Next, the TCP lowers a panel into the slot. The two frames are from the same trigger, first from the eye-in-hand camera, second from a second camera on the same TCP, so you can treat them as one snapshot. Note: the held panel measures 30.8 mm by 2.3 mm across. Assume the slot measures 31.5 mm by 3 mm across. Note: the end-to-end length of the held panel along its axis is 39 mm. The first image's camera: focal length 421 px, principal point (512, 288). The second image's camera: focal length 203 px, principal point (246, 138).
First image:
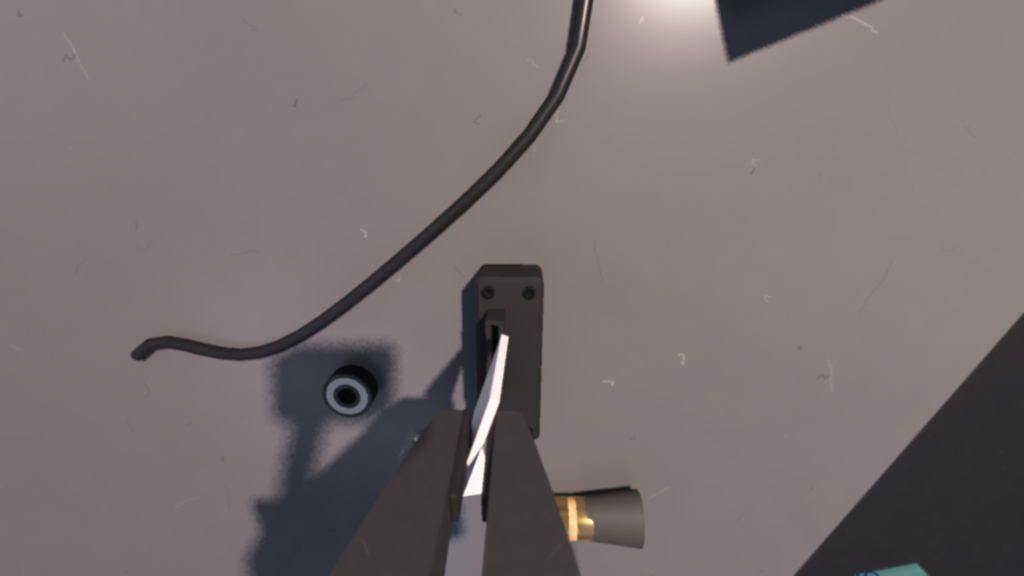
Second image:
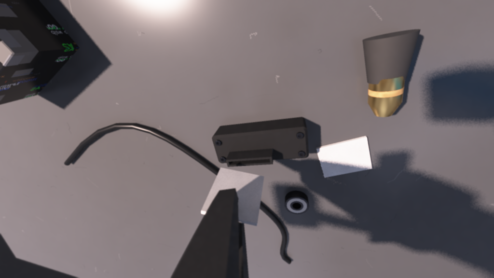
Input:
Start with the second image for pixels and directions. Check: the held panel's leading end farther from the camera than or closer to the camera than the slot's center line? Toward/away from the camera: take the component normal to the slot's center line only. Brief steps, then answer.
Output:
The second image: leading end at (242, 172), slot at (248, 162)
The first image: leading end at (491, 374), slot at (494, 364)
Let g be the gap along the axis, d the offset away from the second image's camera, and s the offset to the right in the second image
s ≈ -2.4 mm
In the second image it looks 8.5 mm out along the axis: 0.58 g + 0.81 d + 0.01 s = 8.5
In the first image it looks -0.9 mm across the axis (right is positive): -0.95 d - 0.3 s = -0.9
Solving: g = 12.3 mm, d = 1.7 mm
So: farther
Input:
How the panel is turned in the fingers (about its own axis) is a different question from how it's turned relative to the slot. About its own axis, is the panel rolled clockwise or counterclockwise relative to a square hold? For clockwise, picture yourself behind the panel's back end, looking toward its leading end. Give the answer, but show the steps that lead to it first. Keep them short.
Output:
Across its leading end, its midline runs from (220, 168) to (263, 177)
Square in the fingers, that would run from (221, 174) to (264, 171)
So it's rolled about 18° clockwise
So: clockwise
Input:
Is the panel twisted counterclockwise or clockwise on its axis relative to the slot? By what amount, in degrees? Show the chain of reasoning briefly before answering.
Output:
Across its leading end, its midline runs from (220, 168) to (263, 177)
Matched to the slot, that would run from (221, 174) to (264, 171)
So it's rolled about 18° clockwise
So: clockwise, 18°
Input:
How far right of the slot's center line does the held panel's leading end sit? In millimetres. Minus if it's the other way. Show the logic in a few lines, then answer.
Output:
Leading end at (242, 172), slot at (248, 162)
Gap along the axis ≈ 12.4 mm
Pushed straight in, it lands at (245, 162)
Its miss has a component of 3.2 px left
Scale that way ≈ 1.34 px/mm
Offset = 3.2 / 1.34 = 2.4 mm
So: -2.4
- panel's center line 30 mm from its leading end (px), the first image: (480, 428)
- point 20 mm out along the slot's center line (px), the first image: (491, 393)
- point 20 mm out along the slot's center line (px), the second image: (243, 179)
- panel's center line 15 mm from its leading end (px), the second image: (237, 187)
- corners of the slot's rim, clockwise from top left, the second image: (228, 161), (269, 159), (270, 162), (229, 164)
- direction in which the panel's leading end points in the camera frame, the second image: [0.17, -0.49, 0.86]
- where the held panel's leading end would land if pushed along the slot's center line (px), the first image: (493, 357)
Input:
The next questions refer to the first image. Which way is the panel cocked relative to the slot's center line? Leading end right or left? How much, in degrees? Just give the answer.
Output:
right, 1°
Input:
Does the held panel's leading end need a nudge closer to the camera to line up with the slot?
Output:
no
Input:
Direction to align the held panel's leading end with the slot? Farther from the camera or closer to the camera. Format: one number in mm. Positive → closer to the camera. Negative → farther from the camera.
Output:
-2.8
